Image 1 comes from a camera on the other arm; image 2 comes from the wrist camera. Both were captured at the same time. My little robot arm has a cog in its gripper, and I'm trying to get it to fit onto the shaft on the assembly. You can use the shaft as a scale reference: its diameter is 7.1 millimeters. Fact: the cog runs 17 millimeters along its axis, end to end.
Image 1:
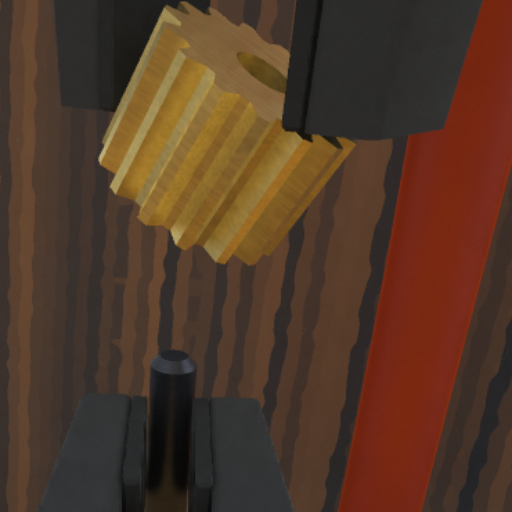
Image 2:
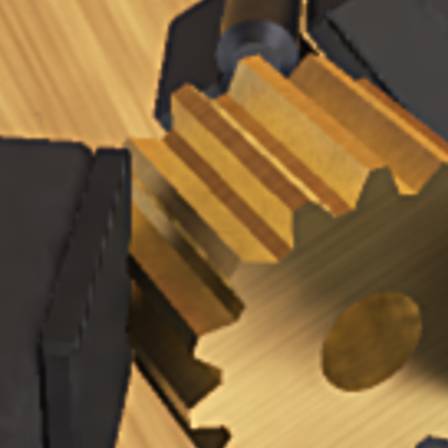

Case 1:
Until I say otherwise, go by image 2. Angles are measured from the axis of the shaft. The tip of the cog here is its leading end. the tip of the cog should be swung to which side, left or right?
right
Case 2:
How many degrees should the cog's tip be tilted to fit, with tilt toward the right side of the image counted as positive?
31°
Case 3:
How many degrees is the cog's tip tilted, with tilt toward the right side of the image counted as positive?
-31°
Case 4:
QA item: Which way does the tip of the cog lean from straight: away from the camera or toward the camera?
The tip leans 6° away from the camera.
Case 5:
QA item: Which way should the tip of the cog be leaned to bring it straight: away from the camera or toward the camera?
The tip should be leaned 6° toward the camera.
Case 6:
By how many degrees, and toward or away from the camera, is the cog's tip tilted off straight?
6 degrees, away from the camera.
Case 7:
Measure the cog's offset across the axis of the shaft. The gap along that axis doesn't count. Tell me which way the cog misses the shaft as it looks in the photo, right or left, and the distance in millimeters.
Right, 1.2 millimeters
